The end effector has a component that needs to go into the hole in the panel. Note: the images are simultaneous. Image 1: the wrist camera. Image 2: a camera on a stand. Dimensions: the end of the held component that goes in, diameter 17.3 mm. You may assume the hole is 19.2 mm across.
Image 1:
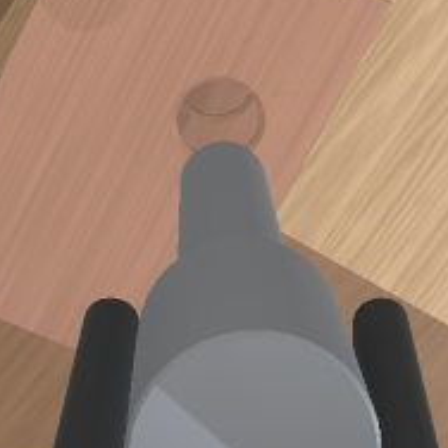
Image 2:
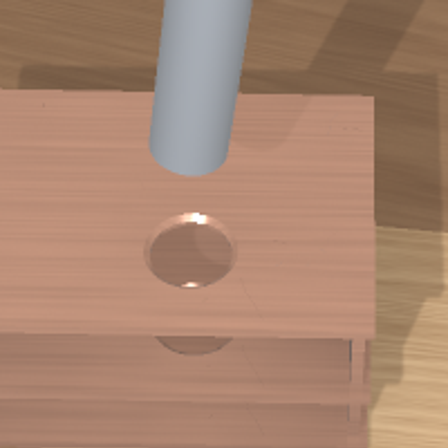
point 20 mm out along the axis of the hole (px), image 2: [187, 193]
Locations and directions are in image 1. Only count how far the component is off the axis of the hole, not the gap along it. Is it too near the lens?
Yes
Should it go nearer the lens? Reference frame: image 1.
No
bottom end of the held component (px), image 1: [223, 184]
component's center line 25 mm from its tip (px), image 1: [228, 225]
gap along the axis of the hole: 35 mm
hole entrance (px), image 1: [218, 121]
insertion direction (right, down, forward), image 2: [-0.02, 0.51, 0.86]
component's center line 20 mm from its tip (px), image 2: [198, 77]
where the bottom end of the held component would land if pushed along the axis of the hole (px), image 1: [218, 118]
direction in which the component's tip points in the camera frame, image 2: [-0.15, 0.56, 0.82]
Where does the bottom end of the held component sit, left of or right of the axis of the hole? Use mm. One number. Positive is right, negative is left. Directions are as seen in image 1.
0
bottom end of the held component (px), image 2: [188, 147]
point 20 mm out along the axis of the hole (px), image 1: [220, 157]
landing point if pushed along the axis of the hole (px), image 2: [194, 249]
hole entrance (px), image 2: [190, 250]
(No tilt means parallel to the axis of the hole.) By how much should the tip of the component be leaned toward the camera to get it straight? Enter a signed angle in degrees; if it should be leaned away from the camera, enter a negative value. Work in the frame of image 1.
9°
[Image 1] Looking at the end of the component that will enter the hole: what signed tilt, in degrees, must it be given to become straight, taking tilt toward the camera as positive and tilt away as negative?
9°
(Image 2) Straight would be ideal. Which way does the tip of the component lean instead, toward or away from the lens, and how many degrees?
Toward the lens, 3°
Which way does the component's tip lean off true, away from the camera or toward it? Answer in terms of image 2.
Toward
